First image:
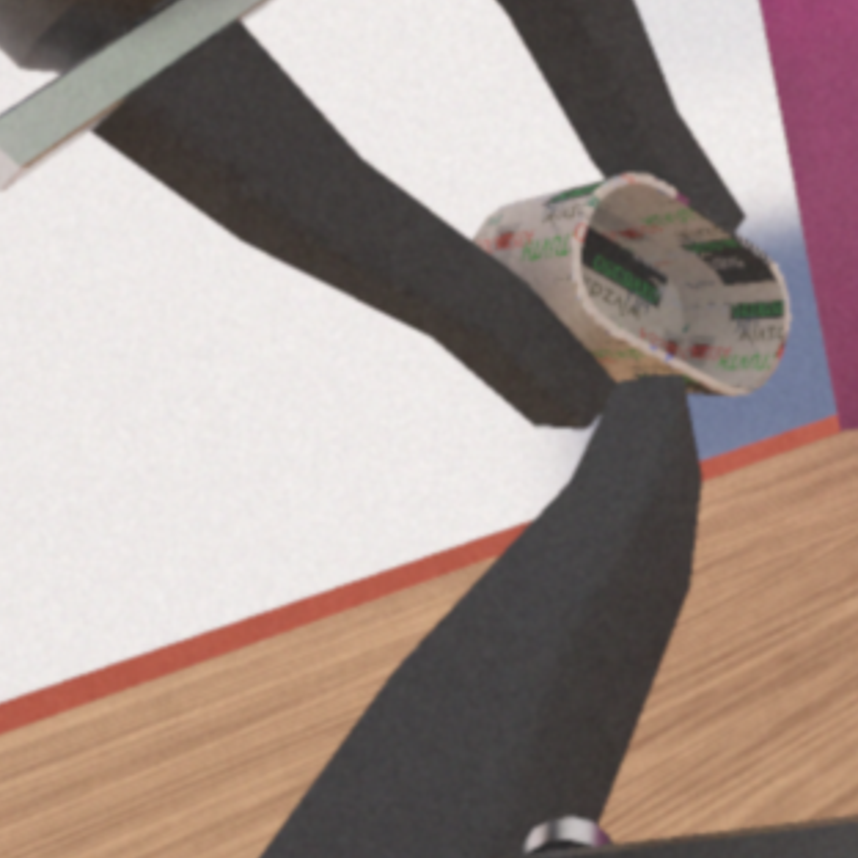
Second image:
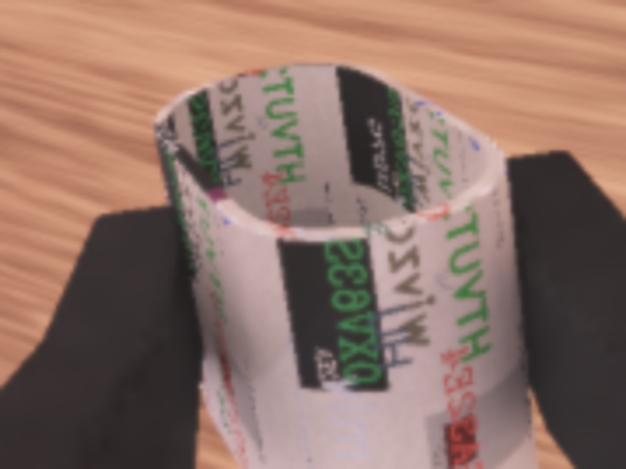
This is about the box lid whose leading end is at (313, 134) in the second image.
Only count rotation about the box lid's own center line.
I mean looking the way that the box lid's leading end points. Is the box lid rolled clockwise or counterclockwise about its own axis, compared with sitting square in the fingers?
clockwise
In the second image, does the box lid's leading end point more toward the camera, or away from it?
toward
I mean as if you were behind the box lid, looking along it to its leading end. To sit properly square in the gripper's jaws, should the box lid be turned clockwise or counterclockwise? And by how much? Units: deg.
19.4 degrees counterclockwise
